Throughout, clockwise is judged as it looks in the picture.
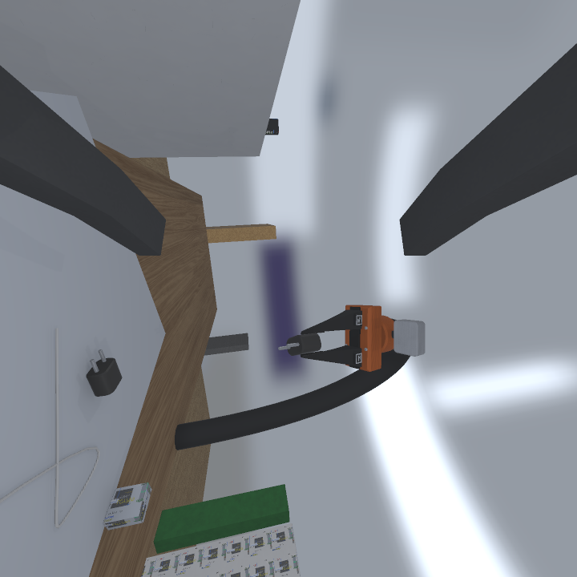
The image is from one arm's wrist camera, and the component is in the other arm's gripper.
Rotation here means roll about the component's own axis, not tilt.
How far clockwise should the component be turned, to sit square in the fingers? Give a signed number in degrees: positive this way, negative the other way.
20.2
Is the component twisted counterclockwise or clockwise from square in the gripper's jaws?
counterclockwise
